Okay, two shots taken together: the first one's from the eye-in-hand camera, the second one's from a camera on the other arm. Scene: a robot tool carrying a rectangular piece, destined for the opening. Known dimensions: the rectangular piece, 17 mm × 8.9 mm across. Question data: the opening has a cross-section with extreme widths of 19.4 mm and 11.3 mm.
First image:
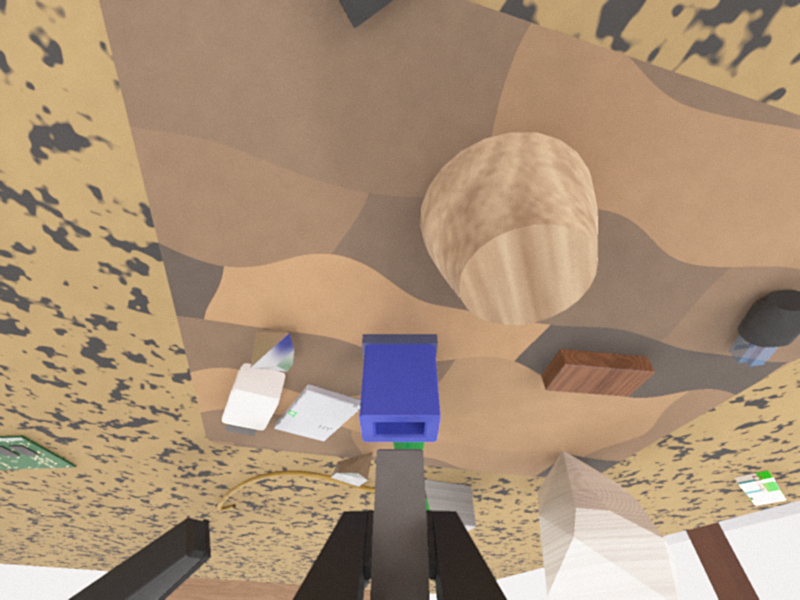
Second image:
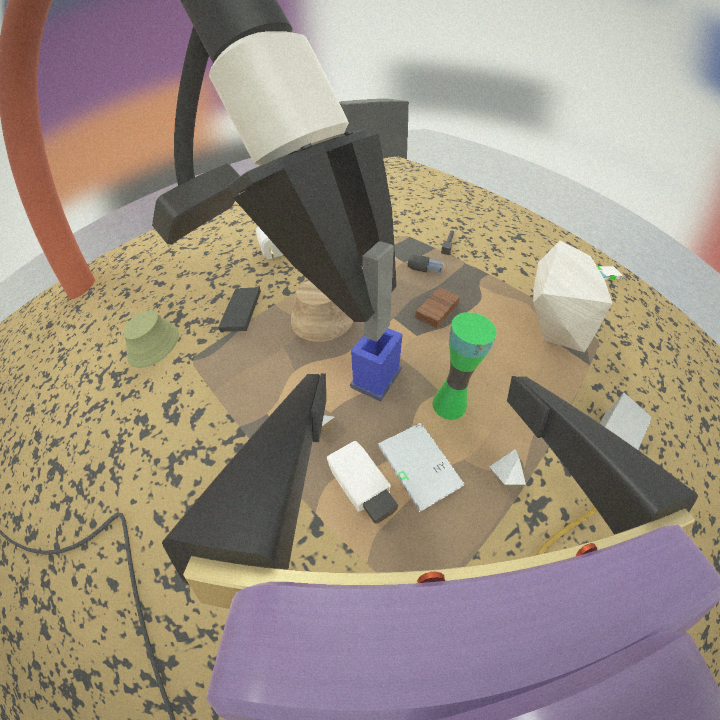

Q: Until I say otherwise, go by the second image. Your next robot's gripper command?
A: It's lined up and straight, so guide it straight in.
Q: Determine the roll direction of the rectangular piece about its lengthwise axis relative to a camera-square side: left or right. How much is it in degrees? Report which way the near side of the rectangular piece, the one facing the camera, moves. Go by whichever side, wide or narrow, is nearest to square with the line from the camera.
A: 28° left
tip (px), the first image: x=399, y=452
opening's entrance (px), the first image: x=399, y=429
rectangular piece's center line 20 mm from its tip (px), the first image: x=399, y=512
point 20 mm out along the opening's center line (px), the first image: x=399, y=484
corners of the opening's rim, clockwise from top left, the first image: x=374, y=423, x=425, y=423, x=424, y=436, x=375, y=436
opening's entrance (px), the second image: x=377, y=342
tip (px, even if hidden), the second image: x=377, y=331
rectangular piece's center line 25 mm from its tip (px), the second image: x=377, y=300
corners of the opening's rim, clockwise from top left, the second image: x=376, y=329, x=392, y=335, x=377, y=355, x=362, y=348
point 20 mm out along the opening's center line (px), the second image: x=377, y=318
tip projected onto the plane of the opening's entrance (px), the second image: x=377, y=341
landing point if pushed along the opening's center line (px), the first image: x=399, y=429
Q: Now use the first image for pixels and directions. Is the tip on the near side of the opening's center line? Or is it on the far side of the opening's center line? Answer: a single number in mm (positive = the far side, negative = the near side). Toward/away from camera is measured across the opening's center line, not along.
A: -0.2
